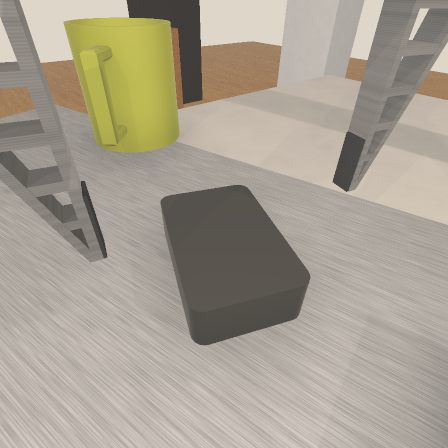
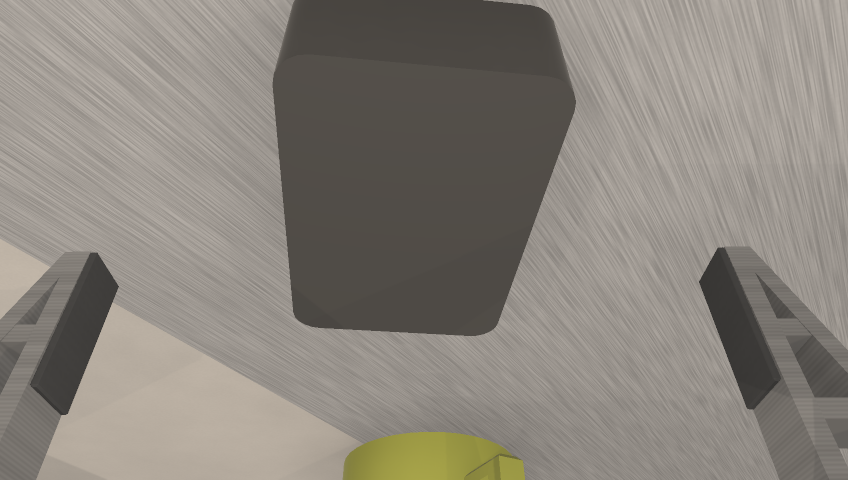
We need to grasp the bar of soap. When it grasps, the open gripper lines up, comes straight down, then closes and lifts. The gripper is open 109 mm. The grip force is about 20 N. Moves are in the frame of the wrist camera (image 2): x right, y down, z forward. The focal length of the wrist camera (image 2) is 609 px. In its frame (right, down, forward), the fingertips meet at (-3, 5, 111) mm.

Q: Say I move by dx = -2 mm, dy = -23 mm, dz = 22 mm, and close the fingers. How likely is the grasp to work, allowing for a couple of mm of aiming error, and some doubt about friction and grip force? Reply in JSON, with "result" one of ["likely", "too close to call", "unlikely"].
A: {"result": "likely"}

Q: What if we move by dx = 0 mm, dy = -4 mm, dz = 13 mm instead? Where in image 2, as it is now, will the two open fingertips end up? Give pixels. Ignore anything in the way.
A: (143, 248) and (679, 244)

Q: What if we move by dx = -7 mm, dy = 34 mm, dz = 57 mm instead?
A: (190, 381) and (585, 378)
